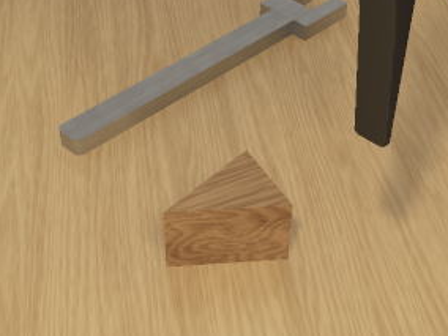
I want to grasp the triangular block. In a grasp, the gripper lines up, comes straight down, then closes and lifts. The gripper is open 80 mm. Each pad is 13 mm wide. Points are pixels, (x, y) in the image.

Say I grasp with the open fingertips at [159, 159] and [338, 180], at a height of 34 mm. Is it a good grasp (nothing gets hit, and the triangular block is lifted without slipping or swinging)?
No
